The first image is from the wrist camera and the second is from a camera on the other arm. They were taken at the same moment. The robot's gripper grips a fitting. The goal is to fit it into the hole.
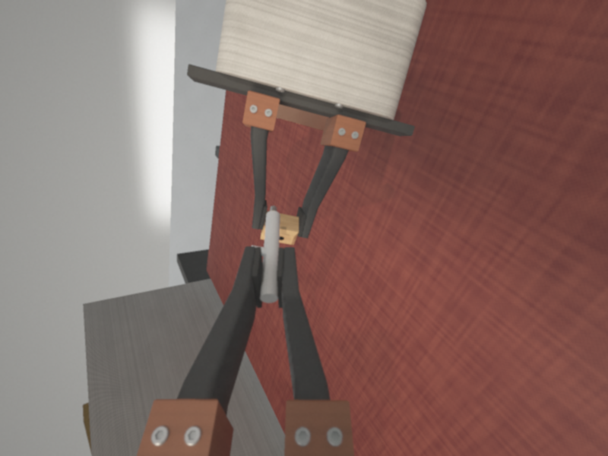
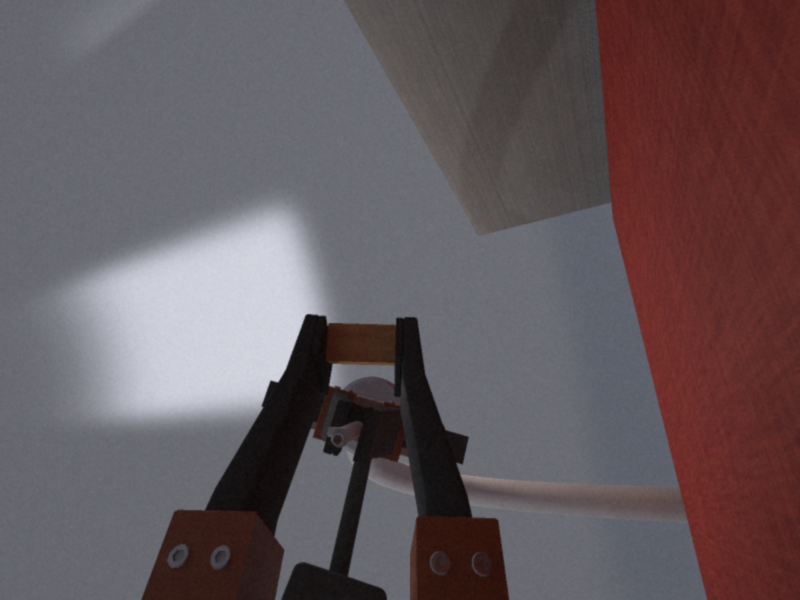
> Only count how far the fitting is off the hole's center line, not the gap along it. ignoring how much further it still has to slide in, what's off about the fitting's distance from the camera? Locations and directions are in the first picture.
it's too close
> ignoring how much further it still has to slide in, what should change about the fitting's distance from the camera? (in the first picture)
make it farther
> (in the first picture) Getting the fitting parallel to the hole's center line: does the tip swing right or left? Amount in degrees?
right, 2°
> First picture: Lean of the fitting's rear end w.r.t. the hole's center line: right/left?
right
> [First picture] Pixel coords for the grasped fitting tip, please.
x=273, y=208
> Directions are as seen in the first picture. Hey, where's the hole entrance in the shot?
x=281, y=238
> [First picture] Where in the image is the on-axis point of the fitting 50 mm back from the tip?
x=269, y=289
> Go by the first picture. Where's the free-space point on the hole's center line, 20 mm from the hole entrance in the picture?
x=279, y=263
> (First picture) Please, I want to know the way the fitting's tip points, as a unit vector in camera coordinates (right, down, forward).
[-0.04, -0.71, 0.70]
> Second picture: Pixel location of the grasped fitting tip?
x=337, y=439
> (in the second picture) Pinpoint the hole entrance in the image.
x=368, y=349
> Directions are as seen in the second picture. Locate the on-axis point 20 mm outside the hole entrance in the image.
x=372, y=354
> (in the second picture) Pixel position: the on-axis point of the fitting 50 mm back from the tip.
x=355, y=428
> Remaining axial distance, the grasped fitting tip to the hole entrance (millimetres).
9.3 mm
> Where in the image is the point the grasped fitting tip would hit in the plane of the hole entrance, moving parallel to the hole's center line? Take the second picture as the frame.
x=333, y=442
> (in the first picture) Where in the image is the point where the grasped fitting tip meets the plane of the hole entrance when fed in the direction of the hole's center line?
x=274, y=196
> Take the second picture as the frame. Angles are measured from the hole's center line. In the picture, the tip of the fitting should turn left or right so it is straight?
right
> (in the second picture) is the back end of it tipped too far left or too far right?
right
